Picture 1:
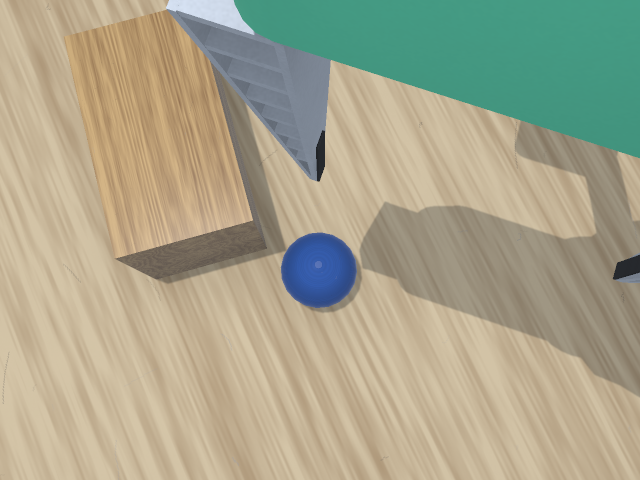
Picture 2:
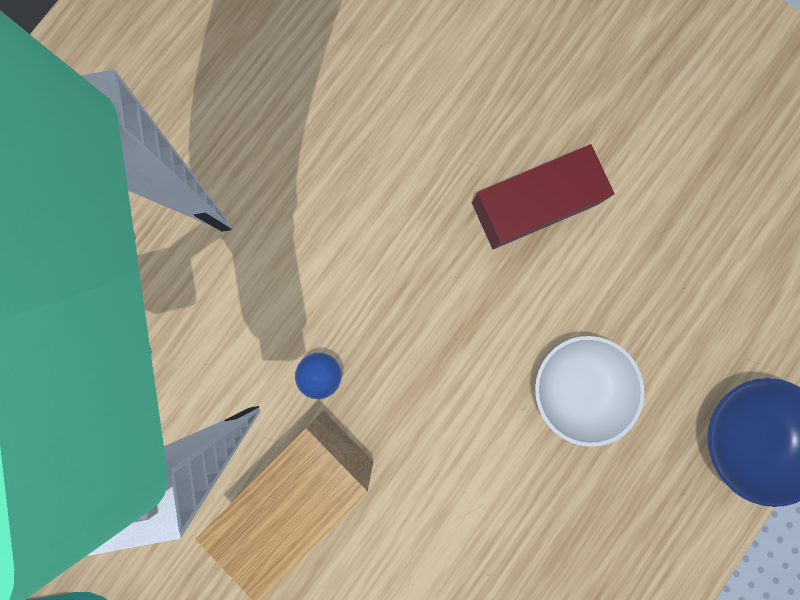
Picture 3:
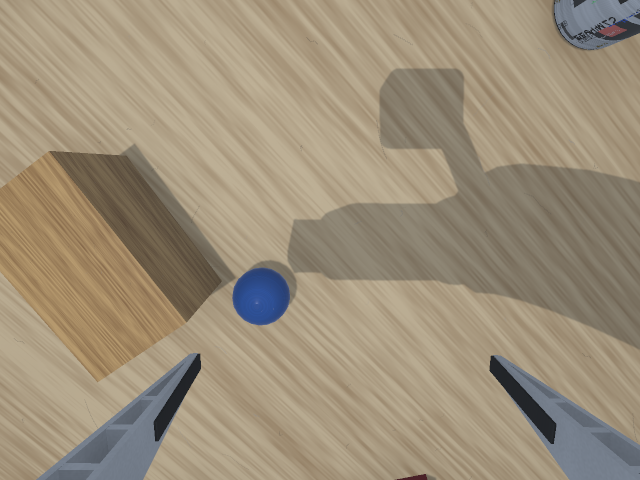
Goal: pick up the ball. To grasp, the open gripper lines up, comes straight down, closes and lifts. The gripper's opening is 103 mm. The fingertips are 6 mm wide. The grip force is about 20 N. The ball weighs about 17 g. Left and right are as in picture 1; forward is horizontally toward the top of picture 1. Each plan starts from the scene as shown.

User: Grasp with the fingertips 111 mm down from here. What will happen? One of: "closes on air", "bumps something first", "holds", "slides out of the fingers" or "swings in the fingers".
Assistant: bumps something first

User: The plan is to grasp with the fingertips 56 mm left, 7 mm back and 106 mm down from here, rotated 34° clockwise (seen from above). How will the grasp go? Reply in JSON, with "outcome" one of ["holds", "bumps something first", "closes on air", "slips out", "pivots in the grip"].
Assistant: {"outcome": "bumps something first"}

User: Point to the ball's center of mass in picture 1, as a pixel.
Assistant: (318, 270)
